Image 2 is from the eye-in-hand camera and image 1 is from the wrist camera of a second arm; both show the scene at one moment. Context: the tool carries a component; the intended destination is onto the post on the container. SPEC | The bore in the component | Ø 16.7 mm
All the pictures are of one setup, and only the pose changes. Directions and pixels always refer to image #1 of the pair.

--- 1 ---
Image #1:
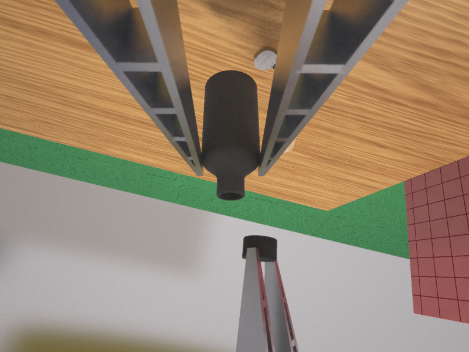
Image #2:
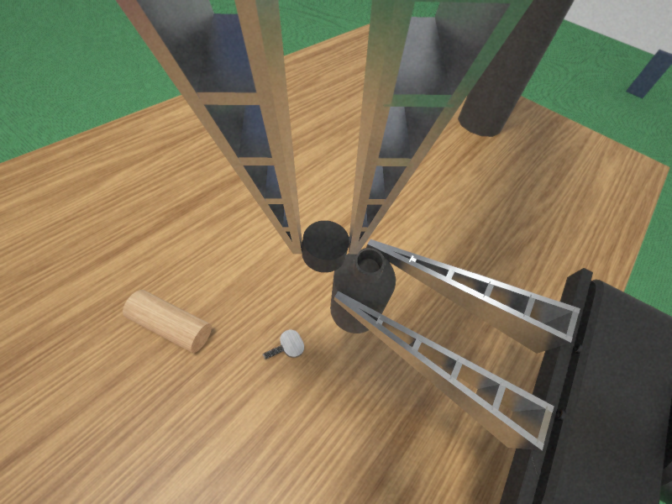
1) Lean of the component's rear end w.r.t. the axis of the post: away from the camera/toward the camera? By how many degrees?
2 degrees toward
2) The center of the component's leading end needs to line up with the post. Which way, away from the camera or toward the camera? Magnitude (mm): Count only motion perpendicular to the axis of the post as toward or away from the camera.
18 mm toward
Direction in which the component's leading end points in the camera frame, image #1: [0.10, -0.90, 0.42]

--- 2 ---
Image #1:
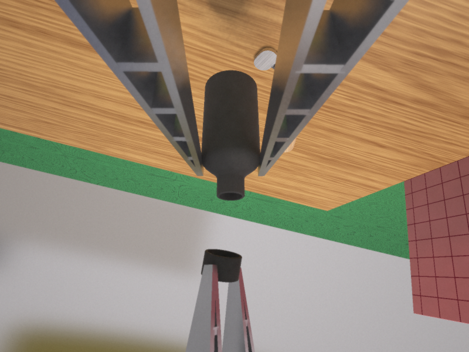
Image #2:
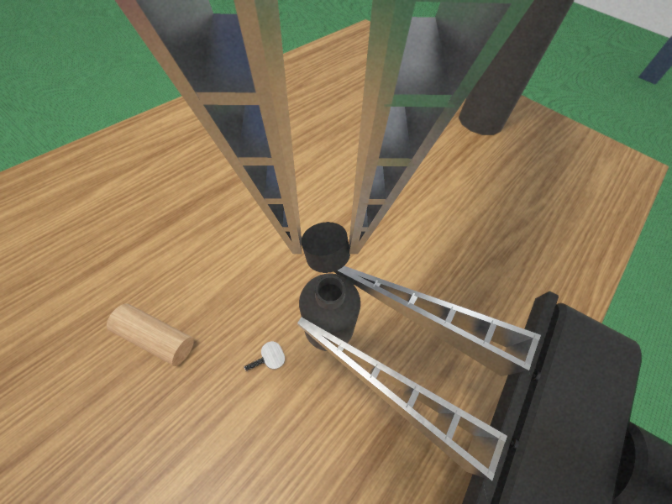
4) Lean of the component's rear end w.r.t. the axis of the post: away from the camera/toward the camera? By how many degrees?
17 degrees away
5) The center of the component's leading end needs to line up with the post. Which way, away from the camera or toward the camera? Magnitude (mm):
4 mm toward
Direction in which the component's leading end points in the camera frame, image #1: [0.17, -0.98, 0.12]

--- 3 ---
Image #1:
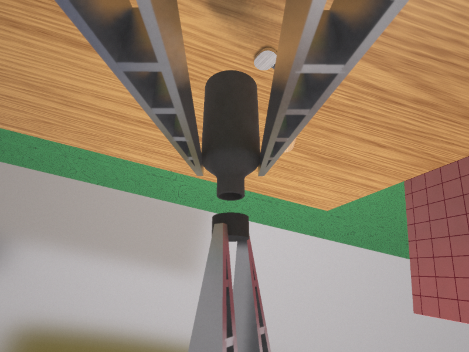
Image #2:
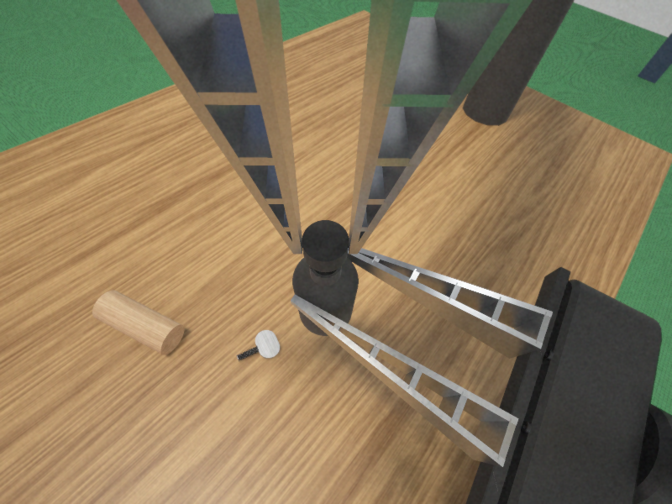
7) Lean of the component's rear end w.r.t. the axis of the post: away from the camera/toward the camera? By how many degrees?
0 degrees
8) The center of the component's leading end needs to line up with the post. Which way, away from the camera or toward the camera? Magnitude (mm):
0 mm
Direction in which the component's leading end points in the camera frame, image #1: [0.00, -0.92, 0.40]
